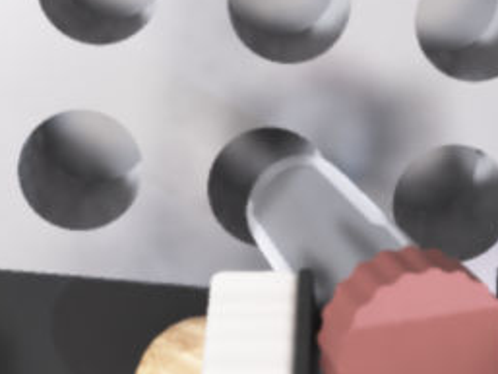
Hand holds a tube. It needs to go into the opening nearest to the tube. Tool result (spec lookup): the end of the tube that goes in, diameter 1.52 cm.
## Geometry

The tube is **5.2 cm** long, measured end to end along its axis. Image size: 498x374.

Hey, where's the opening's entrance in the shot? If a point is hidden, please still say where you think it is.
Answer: (268, 187)
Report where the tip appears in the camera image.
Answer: (298, 206)
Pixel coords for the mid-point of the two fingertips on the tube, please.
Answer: (405, 305)
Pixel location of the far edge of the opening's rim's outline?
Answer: (279, 246)
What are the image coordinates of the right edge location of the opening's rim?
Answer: (329, 175)
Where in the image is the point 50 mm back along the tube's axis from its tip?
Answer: (420, 352)
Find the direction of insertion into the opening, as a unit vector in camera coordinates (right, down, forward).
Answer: [-0.06, -0.08, 0.99]
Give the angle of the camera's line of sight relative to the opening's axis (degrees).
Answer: 17°
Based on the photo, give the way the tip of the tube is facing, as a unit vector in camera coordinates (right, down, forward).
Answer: [-0.24, -0.07, 0.97]
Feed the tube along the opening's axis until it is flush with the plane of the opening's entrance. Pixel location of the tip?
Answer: (297, 203)
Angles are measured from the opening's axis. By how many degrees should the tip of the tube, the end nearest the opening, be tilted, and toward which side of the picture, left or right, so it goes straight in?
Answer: 10° to the right
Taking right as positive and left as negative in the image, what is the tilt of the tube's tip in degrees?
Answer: -10°
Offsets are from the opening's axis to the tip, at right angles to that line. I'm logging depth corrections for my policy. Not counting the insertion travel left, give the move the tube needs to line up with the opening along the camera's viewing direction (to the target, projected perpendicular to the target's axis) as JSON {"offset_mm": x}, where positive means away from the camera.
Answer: {"offset_mm": -3.0}
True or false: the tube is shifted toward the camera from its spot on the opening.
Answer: False
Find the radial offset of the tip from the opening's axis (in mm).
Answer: 4.7 mm
